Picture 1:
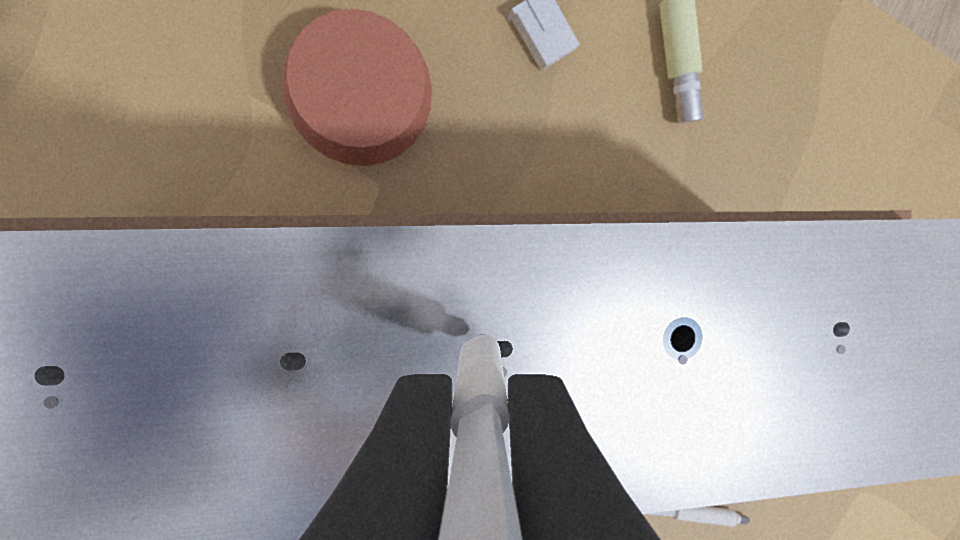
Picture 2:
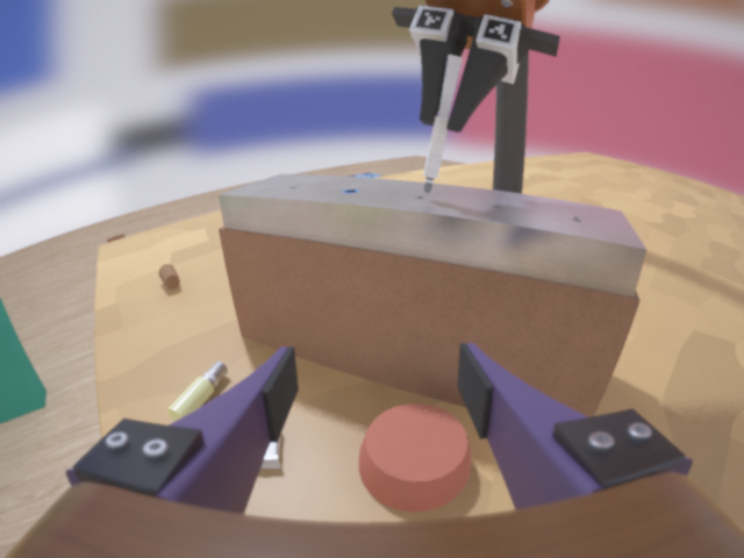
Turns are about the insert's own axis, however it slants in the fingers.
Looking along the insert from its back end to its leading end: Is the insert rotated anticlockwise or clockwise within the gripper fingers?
Anticlockwise
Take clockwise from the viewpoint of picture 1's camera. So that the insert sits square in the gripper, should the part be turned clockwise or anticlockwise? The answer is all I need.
Clockwise
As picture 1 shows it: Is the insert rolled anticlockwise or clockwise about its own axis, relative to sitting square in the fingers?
Anticlockwise
